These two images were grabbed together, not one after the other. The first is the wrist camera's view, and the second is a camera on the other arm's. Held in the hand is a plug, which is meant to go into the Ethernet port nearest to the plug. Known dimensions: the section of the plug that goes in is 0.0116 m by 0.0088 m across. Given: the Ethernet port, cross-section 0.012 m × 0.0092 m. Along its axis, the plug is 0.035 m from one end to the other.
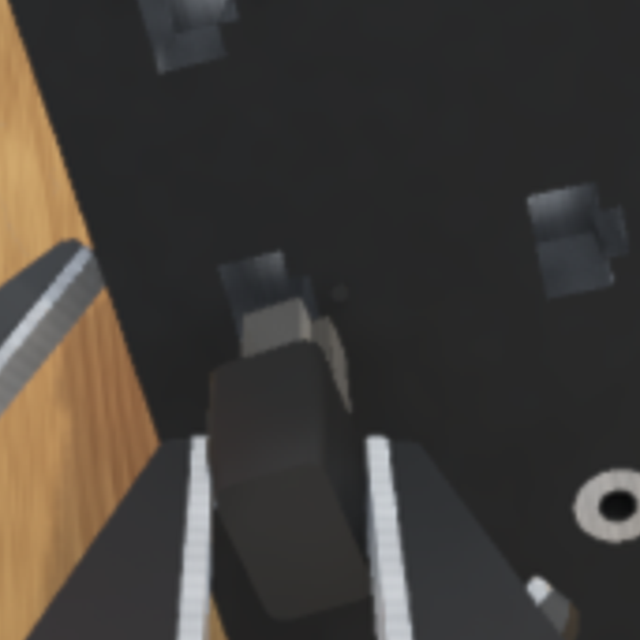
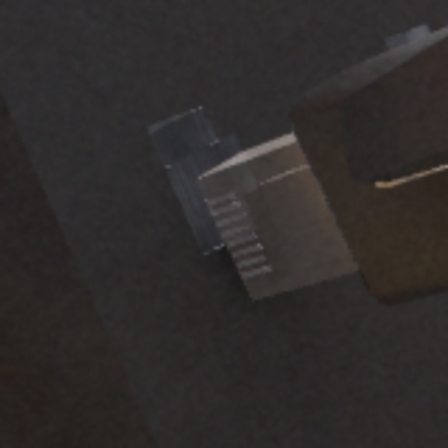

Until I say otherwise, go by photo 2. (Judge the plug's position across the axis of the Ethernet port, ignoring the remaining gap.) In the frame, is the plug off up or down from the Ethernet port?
down

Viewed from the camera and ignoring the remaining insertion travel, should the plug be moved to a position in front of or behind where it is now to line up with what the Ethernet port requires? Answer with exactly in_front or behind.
in_front

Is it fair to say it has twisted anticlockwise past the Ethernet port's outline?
Yes

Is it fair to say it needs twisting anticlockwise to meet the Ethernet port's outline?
No

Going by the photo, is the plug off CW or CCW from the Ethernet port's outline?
It's off 6° CCW.

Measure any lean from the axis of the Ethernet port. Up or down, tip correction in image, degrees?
Down 4°

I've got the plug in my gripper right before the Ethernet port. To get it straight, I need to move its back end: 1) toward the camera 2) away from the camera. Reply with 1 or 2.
1

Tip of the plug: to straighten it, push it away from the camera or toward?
Away
